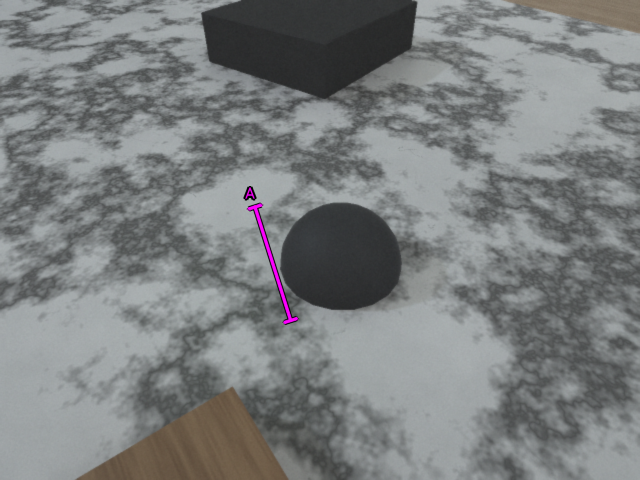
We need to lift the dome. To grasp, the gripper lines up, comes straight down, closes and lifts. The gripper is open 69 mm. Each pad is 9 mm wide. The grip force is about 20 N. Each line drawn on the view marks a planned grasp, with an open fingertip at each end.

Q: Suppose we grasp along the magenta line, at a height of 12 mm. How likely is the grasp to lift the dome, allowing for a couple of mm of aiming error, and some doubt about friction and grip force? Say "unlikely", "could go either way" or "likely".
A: unlikely
